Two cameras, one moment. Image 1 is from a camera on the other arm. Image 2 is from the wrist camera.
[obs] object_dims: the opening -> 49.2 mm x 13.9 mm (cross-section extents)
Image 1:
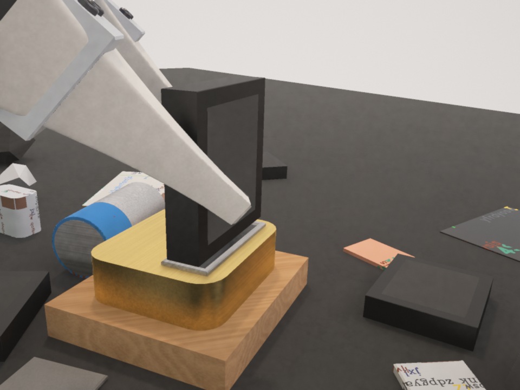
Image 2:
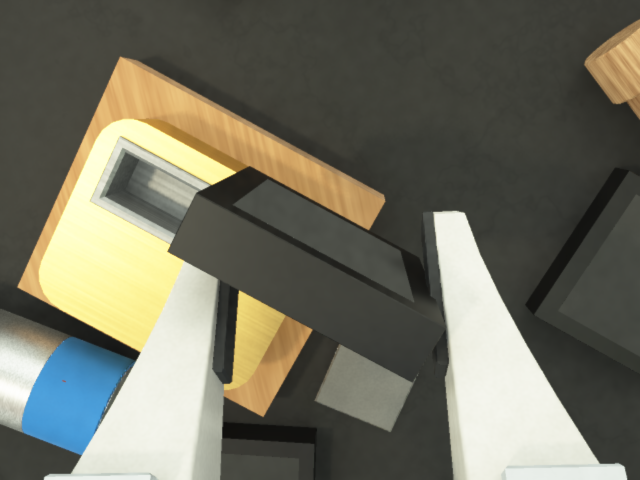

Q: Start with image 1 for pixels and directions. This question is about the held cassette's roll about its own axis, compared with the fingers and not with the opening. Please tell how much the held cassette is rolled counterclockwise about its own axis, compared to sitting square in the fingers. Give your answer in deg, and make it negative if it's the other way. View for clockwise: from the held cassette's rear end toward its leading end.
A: -32
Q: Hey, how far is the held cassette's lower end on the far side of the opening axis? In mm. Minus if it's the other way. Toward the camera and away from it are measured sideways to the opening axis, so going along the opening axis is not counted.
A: -36.9
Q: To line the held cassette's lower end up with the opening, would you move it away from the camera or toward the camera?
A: Away
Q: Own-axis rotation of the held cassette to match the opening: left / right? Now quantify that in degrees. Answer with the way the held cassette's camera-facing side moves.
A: 0 degrees
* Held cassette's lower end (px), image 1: [218, 236]
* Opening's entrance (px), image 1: [218, 239]
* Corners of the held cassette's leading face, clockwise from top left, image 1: [166, 260], [234, 212], [260, 217], [198, 267]
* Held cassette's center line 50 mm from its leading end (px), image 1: [219, 87]
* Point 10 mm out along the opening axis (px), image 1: [218, 217]
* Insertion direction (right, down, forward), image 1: [-0.03, 0.95, 0.32]
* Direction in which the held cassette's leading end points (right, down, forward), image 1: [-0.03, 0.94, 0.33]
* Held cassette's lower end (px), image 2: [324, 231]
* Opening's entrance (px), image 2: [193, 217]
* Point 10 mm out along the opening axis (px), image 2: [183, 224]
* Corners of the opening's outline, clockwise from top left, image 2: [124, 152], [284, 238], [261, 281], [103, 197]
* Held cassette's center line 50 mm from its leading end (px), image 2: [307, 287]
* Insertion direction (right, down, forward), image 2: [0.07, -0.20, 0.98]
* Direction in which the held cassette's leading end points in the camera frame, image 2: [0.06, -0.20, 0.98]
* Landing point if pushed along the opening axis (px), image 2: [328, 219]
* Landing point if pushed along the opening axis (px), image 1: [218, 282]
